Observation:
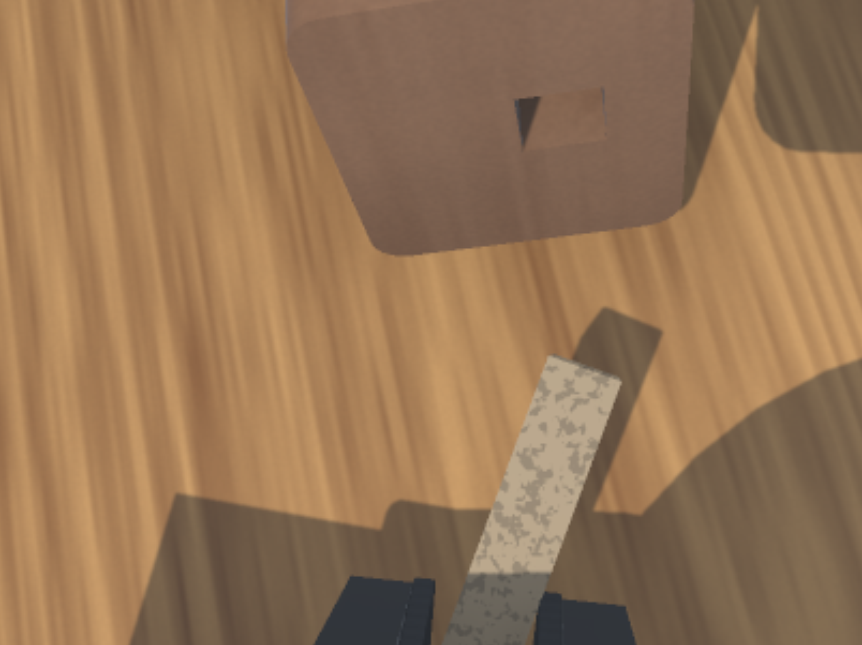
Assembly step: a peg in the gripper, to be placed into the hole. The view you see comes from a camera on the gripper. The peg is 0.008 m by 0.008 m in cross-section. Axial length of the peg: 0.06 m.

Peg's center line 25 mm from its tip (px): (503, 589)

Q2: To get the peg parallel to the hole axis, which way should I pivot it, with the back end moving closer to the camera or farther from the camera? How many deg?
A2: Closer, 12 degrees

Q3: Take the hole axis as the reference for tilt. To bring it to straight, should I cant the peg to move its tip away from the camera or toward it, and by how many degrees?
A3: Tip away from the camera, 12°

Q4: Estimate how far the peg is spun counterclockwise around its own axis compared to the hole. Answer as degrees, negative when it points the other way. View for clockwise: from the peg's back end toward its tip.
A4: -8
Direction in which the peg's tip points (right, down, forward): [0.35, -0.94, 0.01]
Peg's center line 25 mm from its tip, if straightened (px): (604, 598)

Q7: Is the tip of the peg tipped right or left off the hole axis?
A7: Right

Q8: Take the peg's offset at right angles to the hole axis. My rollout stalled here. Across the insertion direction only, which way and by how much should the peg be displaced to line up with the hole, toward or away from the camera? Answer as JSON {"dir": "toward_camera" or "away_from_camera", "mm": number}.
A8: {"dir": "toward_camera", "mm": 9.5}

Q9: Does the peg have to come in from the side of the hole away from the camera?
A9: Yes
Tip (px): (584, 371)
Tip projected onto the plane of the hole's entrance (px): (566, 171)
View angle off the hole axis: 55 degrees
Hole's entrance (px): (561, 120)
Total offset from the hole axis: 9.5 mm
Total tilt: 28 degrees
